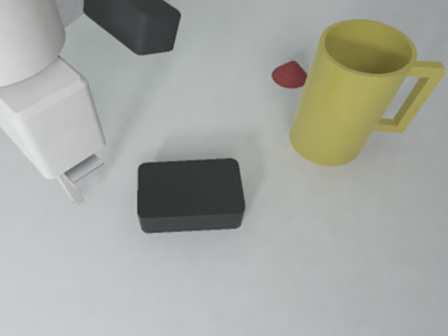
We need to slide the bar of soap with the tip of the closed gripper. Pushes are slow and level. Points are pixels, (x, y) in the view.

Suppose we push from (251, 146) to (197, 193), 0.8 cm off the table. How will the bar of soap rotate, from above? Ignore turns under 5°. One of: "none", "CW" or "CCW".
CW
